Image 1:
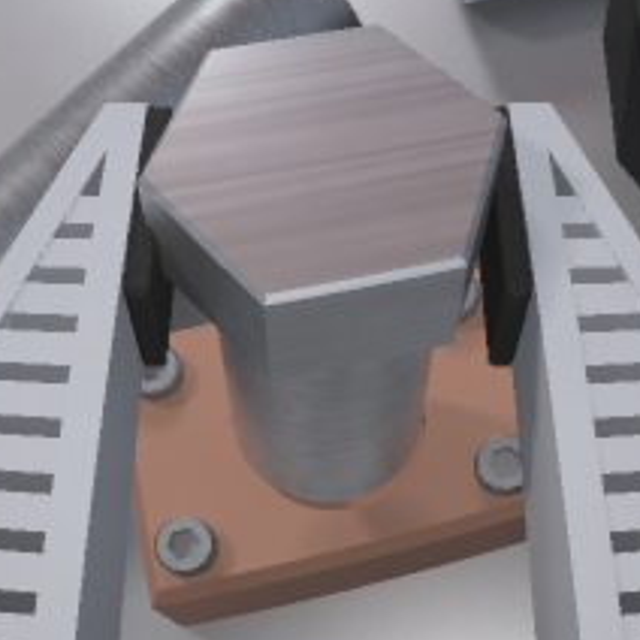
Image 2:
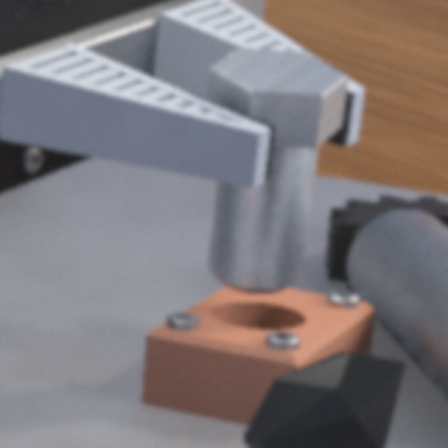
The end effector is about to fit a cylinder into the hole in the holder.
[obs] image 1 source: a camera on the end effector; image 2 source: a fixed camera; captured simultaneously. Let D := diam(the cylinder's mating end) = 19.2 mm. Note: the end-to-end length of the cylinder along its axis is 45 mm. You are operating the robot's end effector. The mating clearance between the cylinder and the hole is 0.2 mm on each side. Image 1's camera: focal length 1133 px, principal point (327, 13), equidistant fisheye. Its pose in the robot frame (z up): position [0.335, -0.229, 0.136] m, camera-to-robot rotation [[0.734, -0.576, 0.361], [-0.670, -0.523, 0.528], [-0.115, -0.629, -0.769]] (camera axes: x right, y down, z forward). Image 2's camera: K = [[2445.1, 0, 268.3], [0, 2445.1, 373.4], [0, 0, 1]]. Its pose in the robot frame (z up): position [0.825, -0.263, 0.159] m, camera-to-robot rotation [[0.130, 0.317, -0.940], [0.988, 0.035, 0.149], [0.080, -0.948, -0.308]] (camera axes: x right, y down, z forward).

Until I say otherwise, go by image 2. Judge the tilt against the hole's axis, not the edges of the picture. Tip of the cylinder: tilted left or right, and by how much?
Left by 2.5°

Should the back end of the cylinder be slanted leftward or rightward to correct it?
It should be slanted leftward.

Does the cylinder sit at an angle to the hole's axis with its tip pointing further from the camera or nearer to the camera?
Further

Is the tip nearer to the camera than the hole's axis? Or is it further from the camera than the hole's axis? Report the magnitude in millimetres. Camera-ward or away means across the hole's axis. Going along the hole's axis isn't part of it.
1.4 mm further

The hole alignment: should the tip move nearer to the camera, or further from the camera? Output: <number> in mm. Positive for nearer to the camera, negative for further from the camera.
1.4
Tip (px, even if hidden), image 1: (327, 424)
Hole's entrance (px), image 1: (336, 426)
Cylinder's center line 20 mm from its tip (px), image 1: (327, 326)
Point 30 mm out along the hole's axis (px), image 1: (298, 319)
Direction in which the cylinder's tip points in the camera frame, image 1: [0.00, 0.73, 0.69]
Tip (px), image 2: (253, 277)
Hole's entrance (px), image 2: (258, 315)
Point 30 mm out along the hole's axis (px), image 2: (270, 172)
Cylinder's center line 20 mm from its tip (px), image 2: (264, 188)
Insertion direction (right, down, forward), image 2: [-0.08, 0.95, 0.31]
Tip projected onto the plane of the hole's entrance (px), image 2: (250, 313)
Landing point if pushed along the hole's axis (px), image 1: (335, 445)
